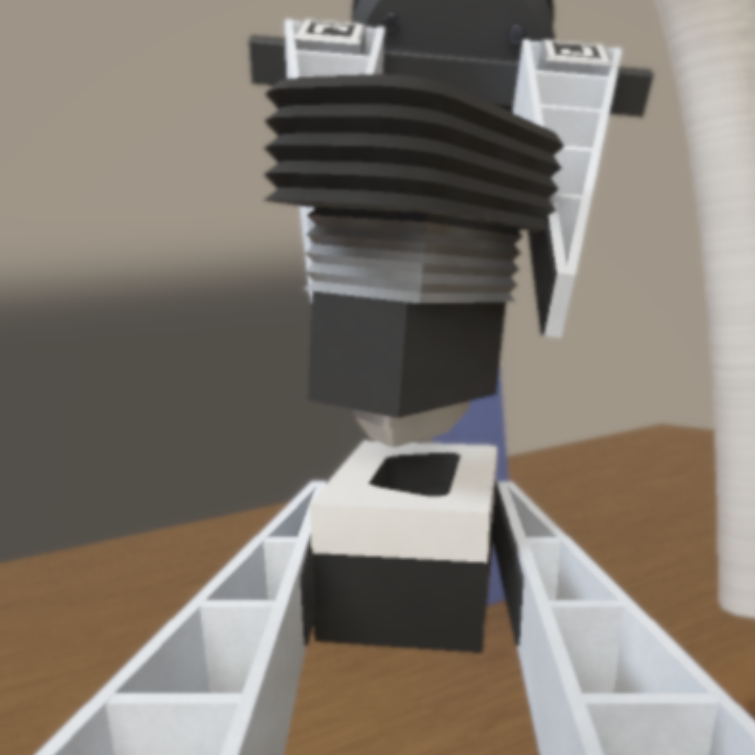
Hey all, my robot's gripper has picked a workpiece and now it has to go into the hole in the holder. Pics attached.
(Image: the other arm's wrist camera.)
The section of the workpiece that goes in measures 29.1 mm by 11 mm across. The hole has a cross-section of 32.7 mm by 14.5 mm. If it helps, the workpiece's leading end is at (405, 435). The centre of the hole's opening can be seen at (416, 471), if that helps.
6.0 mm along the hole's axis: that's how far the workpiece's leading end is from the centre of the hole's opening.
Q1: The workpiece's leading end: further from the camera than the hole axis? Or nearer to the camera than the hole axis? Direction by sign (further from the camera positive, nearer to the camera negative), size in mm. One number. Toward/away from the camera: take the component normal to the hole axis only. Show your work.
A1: Tip at (405, 435), hole at (416, 471)
Gap along the axis ≈ 6.0 mm
Pushed straight in, it lands at (405, 467)
Its miss has a component of 3.3 px further from the camera
Scale that way ≈ 1.37 px/mm
Offset = 3.3 / 1.37 = 2.4 mm
Final answer: 2.4

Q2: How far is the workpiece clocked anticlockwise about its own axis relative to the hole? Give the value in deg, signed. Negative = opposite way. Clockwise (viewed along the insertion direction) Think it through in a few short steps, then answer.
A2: Across its tip, its midline runs from (389, 432) to (423, 439)
Matched to the hole, that would run from (386, 433) to (425, 437)
So it's rolled about 24° clockwise
Final answer: -24

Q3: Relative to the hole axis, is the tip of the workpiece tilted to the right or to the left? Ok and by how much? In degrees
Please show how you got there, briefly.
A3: Tip at (405, 435)
50 mm back along its center line: (429, 138)
If it were straight, that would be at (408, 137)
The difference has a component of 20.6 px to the right
At about 6.09 px/mm, that's 20.6 / 6.09 = 3.4 mm
Its rear end leans asin(3.4 / 50) = 4° that way, so its tip points to the left
Final answer: Left, 4 degrees

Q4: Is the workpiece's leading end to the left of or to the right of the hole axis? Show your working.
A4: Tip at (405, 435), hole at (416, 471)
Gap along the axis ≈ 6.0 mm
Pushed straight in, it lands at (405, 467)
Its miss has a component of 10.7 px to the left
Scale that way ≈ 5.44 px/mm
Offset = 10.7 / 5.44 = 2.0 mm
Final answer: Left

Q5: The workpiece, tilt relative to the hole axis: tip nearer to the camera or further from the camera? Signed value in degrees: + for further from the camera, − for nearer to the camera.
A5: 0

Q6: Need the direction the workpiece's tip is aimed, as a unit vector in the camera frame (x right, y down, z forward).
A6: [-0.08, 0.95, 0.30]
